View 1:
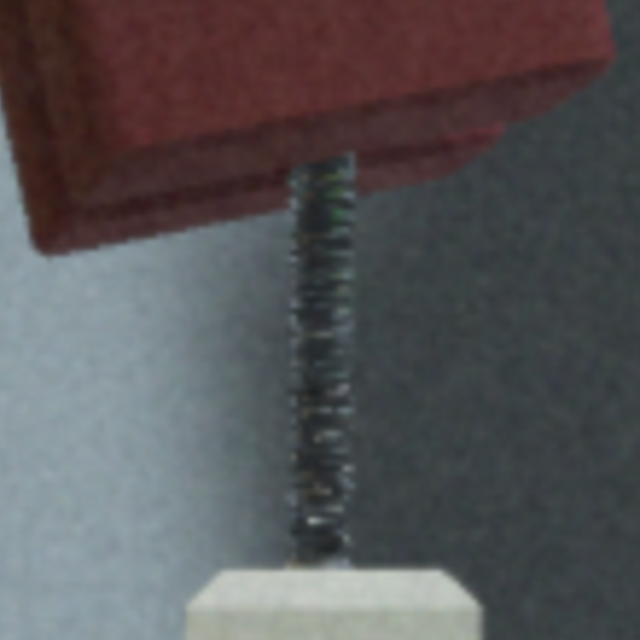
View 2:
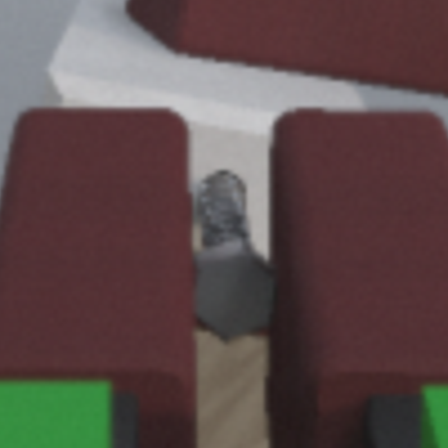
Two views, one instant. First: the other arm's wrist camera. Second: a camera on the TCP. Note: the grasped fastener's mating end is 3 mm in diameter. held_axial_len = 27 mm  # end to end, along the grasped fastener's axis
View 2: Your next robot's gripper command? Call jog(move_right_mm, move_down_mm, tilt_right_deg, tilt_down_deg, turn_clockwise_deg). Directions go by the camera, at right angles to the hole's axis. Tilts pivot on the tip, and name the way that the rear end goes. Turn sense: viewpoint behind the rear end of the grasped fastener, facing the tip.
jog(0.1, 0.1, 0, 1, 0)
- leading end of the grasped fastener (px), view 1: (317, 570)
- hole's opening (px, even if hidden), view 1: (316, 574)
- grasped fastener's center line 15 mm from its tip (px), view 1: (322, 213)
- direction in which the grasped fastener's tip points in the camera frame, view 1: [-0.01, 1.00, 0.03]
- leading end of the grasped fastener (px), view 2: (221, 194)
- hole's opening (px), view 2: (222, 195)
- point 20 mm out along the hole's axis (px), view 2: (232, 270)
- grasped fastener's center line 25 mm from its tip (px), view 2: (232, 287)
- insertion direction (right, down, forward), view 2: [0.02, -0.01, 1.00]
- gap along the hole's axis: 0.2 mm
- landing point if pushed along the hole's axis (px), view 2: (221, 194)
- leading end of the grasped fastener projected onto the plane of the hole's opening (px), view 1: (317, 574)

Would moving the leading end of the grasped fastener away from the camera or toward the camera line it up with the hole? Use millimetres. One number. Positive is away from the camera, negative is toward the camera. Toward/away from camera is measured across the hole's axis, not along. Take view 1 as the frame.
-0.1
